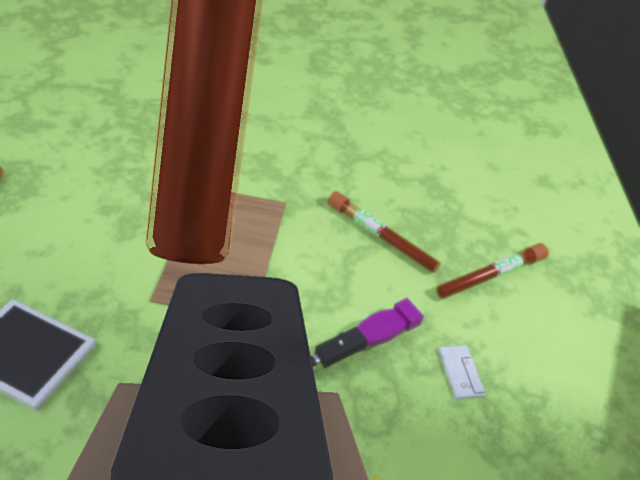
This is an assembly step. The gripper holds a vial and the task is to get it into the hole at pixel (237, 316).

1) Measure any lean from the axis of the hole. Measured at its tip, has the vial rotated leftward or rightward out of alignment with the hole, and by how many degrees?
Leftward, 4°
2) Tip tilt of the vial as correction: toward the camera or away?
As correction, the tip should be tilted 4° away from the camera.
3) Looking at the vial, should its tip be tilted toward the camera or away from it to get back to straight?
away
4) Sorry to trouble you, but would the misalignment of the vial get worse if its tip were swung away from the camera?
No
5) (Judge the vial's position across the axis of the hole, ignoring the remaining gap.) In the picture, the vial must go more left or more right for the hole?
More right
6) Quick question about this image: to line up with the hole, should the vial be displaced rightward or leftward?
It should be displaced rightward.
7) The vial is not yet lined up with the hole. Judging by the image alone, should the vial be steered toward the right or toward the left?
Toward the right
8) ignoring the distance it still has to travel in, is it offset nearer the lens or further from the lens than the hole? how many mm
nearer the lens, 16 mm
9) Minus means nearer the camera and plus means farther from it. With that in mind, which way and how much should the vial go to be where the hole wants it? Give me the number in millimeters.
+16 mm
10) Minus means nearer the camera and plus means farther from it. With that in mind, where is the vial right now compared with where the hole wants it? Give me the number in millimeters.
-16 mm
